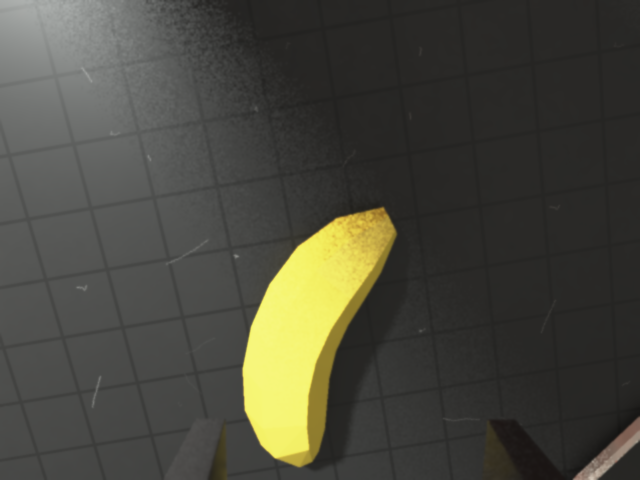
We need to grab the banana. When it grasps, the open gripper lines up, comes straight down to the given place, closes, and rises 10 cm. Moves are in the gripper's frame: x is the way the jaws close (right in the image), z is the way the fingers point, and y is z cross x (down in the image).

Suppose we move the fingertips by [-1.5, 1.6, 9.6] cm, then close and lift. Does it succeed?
Yes.
